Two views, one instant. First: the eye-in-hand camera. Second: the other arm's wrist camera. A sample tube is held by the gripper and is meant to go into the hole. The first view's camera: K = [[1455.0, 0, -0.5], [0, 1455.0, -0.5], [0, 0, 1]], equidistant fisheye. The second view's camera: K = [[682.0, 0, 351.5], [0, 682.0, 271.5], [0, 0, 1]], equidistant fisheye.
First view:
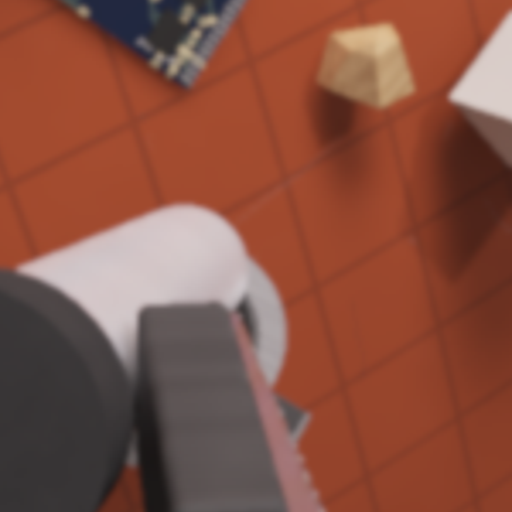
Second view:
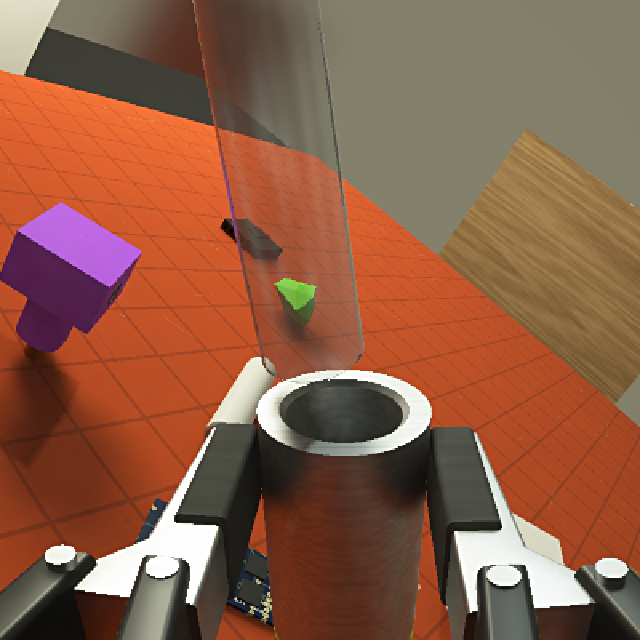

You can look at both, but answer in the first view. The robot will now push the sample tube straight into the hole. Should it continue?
Not yet. Tilt the sample tube's back end 10 degrees right and 3 degrees up in the image, pivoting on its tip. Shift the sample tube 11.5 mm down in the image. Then guide it straight in.
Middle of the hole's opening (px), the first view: [184, 337]
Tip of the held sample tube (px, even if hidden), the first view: [183, 270]
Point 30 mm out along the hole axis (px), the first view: [192, 357]
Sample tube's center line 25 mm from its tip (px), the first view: [159, 288]
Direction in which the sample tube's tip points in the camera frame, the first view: [0.26, 0.08, 0.96]
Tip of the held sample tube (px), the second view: [313, 356]
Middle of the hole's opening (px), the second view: [344, 408]
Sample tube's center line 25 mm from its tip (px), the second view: [294, 243]
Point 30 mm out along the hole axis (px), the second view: [345, 258]
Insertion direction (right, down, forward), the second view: [-0.01, 0.95, 0.31]
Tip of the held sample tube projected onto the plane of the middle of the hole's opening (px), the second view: [313, 384]
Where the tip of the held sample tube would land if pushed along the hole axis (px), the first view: [182, 267]
